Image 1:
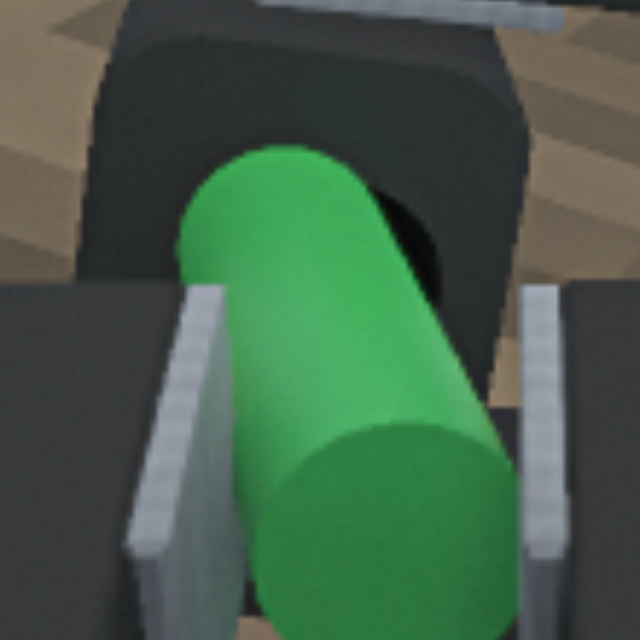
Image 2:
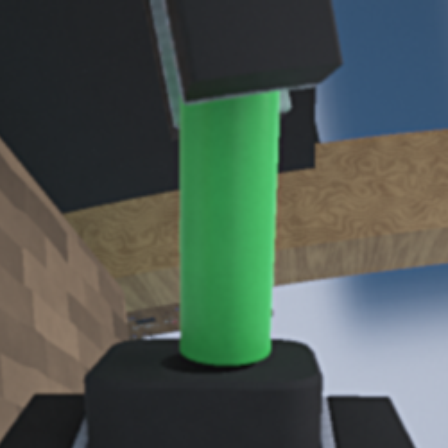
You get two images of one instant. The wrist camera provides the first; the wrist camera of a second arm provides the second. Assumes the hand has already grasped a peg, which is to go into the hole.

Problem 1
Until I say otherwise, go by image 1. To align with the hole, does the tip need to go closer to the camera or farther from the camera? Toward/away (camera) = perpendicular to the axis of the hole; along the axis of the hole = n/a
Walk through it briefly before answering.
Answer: Image 1: tip at (281,247), hole at (338,283)
Image 2: tip at (225,348), hole at (208,361)
Let g be the gap along the axis, d the offset away from image 1's camera, and s the offset to the right in image 1
s ≈ -3.1 mm
In image 1 it looks -2.1 mm out along the axis: 0.33 g + 0.94 d + 0.04 s = -2.1
In image 2 it looks 1.6 mm out along the axis: 0.97 g - 0.02 d - 0.24 s = 1.6
Solving: g = 0.8 mm, d = -2.4 mm
Answer: farther
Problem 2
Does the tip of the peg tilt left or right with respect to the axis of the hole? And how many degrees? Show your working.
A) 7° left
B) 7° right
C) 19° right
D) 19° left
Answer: Tip at (281,247)
30 mm back along its center line: (361,461)
If it were straight, that would be at (277,467)
The difference has a component of 84.1 px right
At about 23.46 px/mm, that's 84.1 / 23.46 = 3.6 mm
Its tail end leans asin(3.6 / 30) = 7° that way, so its tip points left
Answer: A
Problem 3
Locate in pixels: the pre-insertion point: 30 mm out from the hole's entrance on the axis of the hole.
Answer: (351,509)
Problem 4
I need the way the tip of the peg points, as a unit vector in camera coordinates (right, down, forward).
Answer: [-0.20, -0.37, 0.91]
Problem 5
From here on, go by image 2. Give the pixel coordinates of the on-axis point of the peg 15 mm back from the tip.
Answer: (227,230)
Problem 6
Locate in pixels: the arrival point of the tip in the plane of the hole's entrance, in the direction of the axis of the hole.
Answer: (225,355)
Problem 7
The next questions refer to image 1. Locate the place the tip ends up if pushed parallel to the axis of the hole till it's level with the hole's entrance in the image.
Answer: (281,242)
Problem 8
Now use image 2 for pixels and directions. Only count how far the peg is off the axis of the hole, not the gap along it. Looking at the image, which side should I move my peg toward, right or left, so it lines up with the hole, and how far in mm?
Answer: Left, 2.1 mm
